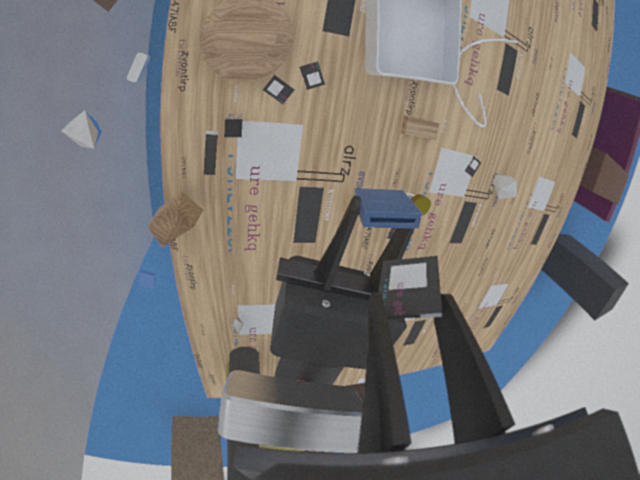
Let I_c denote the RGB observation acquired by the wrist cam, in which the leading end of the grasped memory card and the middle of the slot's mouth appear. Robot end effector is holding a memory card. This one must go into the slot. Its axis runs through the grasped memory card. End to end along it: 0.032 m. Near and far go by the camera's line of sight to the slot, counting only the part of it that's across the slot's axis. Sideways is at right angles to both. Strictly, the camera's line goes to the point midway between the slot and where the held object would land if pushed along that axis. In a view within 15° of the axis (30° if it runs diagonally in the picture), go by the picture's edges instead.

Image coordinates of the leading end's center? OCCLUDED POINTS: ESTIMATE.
(410, 259)
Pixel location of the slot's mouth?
(393, 220)
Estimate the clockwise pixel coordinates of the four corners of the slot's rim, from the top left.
(370, 217), (415, 218), (415, 223), (369, 222)
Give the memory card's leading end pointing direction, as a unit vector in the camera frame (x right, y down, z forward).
[0.25, -0.60, 0.76]
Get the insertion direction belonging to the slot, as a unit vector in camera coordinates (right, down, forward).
[-0.05, -0.53, 0.85]
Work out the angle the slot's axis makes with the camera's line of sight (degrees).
30
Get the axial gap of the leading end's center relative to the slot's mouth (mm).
31
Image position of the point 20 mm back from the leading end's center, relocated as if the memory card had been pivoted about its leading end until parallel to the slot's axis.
(425, 289)
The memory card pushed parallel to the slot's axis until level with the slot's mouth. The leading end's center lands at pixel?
(392, 227)
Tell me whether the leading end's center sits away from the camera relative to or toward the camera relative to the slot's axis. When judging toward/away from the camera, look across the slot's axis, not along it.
Away
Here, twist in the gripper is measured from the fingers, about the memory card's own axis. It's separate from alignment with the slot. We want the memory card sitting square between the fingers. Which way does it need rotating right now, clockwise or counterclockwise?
It needs rotating clockwise, by 20°.
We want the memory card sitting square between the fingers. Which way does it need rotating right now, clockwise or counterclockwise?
It needs rotating clockwise, by 20°.
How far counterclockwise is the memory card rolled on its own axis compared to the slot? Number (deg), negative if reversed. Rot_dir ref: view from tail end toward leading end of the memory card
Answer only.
+20
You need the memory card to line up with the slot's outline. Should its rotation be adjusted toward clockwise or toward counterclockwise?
It should be adjusted toward clockwise.
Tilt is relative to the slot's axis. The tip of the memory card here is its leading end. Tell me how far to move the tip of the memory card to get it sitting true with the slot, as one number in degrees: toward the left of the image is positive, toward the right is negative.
18°
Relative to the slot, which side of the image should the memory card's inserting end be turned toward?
Left
